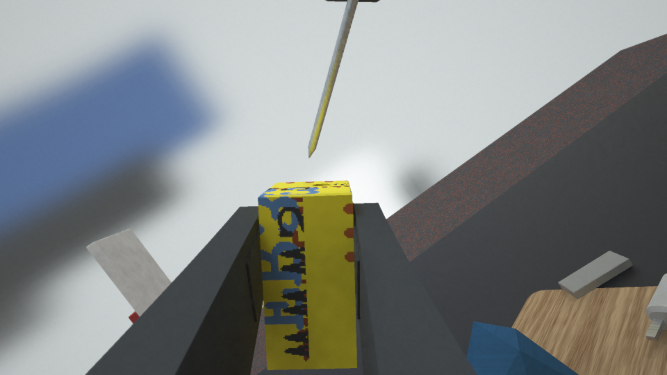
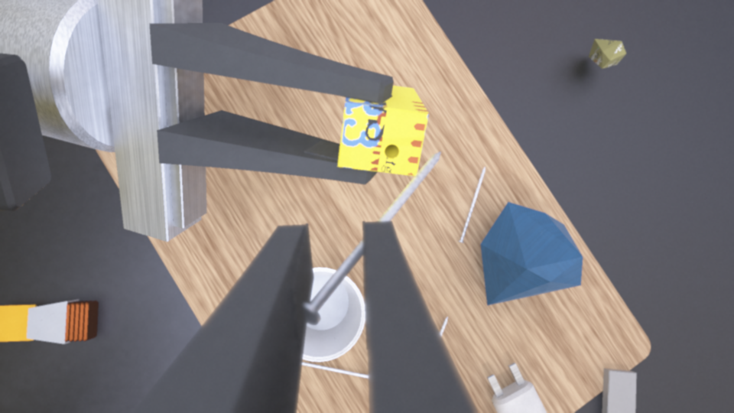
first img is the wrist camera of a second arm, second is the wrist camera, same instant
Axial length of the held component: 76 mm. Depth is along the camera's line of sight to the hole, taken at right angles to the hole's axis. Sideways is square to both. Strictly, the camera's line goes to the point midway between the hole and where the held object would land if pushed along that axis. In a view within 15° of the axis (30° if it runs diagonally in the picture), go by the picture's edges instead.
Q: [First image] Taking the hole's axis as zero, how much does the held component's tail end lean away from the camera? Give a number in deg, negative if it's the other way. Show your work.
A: If it were straight, the held component would be seen about 87° from end-on
It's seen about 57° from end-on
Its tail end leans 87 - 57 = 30° nearer to the camera, so its tip points further from the camera
=> -30
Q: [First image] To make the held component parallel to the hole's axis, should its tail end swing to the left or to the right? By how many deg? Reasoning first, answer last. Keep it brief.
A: Tip at [309, 157]
30 mm back along its center line: [332, 73]
If it were straight, that would be at [305, 64]
The difference has a component of 26.0 px to the right
At about 3.28 px/mm, that's 26.0 / 3.28 = 7.9 mm
Its tail end leans asin(7.9 / 30) = 15° that way, so its tip points to the left
=> Left, 15 degrees
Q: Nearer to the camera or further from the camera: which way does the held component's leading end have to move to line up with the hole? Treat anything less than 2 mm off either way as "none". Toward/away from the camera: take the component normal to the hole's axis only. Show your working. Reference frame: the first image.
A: The first image: tip at [309, 157], hole at [321, 184]
The second image: tip at [440, 151], hole at [391, 151]
Let g be the gap along the axis, d the offset away from the first image's camera, and s the offset to the right in the first image
s ≈ -3.5 mm
In the first image it looks 9.1 mm out along the axis: 0.99 g + 0.12 d = 9.1
In the second image it looks 16.0 mm across the axis (right is positive): 0.95 d - 0.3 s = 16.0
Solving: g = 7.3 mm, d = 15.7 mm
=> Nearer
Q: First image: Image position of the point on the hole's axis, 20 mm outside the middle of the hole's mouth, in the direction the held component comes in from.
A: [318, 116]
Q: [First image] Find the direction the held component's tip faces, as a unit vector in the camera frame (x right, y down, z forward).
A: [-0.26, 0.77, 0.58]
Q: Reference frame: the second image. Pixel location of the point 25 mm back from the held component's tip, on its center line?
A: [407, 191]
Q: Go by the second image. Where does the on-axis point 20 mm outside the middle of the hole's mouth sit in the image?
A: [396, 171]
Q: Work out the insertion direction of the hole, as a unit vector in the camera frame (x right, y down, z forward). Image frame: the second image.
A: [-0.01, -0.43, 0.90]
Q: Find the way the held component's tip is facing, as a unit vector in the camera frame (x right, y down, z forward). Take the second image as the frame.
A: [0.51, -0.56, 0.65]
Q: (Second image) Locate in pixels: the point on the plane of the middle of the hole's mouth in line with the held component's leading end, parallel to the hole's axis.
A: [436, 145]
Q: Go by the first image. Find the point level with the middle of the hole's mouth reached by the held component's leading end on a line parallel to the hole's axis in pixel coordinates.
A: [309, 179]
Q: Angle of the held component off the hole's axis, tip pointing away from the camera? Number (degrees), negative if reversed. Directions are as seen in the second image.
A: -1
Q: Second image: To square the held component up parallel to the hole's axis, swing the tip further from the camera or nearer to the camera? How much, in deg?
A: Further, 1 degree
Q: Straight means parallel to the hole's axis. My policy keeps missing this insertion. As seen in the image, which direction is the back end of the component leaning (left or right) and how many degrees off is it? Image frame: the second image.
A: Left, 34 degrees
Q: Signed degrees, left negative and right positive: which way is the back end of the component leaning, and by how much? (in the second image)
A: -34°
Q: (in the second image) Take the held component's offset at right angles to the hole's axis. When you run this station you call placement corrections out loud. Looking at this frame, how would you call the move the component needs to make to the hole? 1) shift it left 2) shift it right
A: 1
